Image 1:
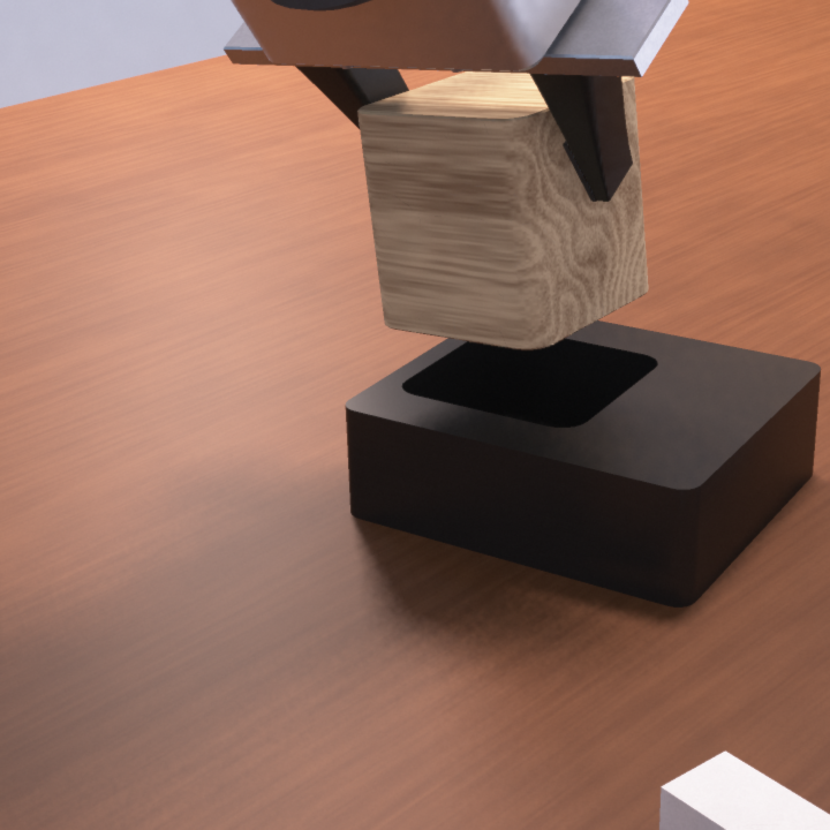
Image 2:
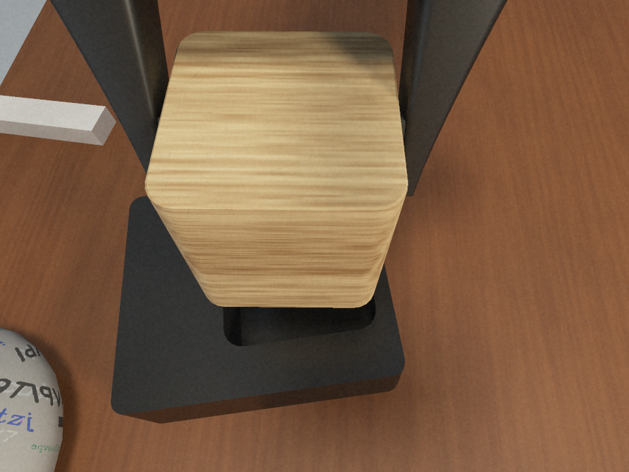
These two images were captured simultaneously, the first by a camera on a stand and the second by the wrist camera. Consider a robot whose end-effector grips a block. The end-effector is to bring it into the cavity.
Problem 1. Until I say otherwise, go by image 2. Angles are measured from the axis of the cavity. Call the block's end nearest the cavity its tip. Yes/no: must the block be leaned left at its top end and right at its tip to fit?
yes

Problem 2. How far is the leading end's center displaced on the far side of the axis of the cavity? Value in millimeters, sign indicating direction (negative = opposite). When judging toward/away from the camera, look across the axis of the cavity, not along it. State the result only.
3.0

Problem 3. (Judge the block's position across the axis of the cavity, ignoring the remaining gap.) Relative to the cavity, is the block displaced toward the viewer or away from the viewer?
Away from the viewer

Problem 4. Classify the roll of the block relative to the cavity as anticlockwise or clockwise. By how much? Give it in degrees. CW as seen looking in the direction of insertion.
Clockwise, 7.3°

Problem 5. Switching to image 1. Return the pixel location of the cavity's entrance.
(531, 374)

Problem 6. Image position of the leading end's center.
(516, 307)

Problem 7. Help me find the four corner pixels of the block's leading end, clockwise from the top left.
(373, 326), (497, 268), (658, 288), (538, 353)

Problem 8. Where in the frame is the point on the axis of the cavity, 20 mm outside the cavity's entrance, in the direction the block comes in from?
(531, 304)

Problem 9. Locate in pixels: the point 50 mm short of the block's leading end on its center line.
(498, 118)

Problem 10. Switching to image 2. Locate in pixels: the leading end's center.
(291, 232)

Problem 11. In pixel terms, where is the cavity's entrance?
(293, 266)

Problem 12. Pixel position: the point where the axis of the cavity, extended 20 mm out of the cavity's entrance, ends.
(285, 242)

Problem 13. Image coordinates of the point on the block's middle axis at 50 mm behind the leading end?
(282, 128)

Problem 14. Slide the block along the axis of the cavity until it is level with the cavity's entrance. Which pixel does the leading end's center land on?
(299, 257)

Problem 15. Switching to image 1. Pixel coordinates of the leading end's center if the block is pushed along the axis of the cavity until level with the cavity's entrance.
(516, 376)
